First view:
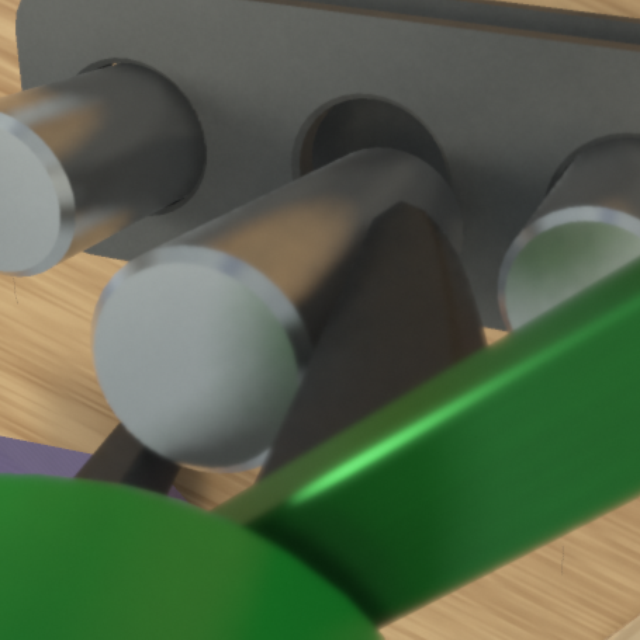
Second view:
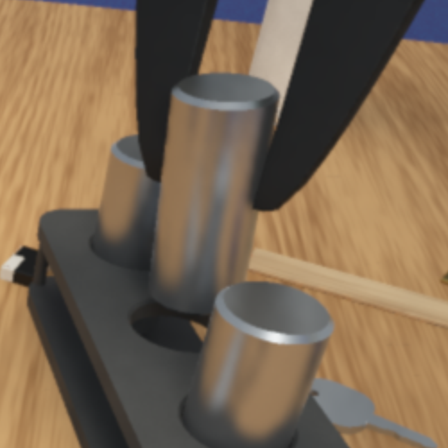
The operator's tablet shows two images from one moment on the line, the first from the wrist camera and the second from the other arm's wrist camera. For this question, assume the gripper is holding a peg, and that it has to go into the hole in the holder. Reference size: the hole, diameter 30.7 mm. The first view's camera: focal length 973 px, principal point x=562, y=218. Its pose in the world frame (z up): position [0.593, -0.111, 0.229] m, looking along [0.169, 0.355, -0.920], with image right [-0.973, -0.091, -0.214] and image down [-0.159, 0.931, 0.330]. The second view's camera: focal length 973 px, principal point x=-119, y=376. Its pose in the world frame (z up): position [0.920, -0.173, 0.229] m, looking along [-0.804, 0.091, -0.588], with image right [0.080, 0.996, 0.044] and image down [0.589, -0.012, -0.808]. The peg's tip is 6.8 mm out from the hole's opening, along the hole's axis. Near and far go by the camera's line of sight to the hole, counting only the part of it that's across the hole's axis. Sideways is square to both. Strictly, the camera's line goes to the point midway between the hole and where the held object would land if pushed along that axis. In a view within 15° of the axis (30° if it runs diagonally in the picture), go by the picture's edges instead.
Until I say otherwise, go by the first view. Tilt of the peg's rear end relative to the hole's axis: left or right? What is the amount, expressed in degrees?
Right, 2°
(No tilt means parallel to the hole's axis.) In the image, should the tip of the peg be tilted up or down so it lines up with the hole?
up
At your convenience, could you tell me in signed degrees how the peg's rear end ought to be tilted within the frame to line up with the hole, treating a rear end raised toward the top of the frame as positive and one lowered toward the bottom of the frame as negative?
-5°
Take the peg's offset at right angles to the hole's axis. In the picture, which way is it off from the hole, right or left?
right
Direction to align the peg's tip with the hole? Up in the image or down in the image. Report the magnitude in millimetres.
Up, 7 mm
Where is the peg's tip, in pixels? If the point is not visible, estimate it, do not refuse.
x=388, y=224
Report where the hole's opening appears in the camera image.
x=370, y=177
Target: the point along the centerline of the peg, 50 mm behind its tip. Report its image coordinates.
x=266, y=314
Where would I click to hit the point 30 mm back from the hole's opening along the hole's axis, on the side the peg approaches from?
x=298, y=230
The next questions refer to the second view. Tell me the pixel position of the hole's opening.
x=178, y=323
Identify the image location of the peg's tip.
x=194, y=295
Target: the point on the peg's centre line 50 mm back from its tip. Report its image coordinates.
x=216, y=149
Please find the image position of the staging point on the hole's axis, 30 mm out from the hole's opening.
x=200, y=242
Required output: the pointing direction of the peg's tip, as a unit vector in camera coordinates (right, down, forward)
[0.05, 0.82, 0.56]
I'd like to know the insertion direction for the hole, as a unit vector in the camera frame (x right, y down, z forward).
[-0.04, 0.81, 0.59]
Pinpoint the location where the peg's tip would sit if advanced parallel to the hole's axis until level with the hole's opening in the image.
x=190, y=312
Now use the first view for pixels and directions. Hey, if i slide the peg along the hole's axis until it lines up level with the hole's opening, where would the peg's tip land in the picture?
x=402, y=212
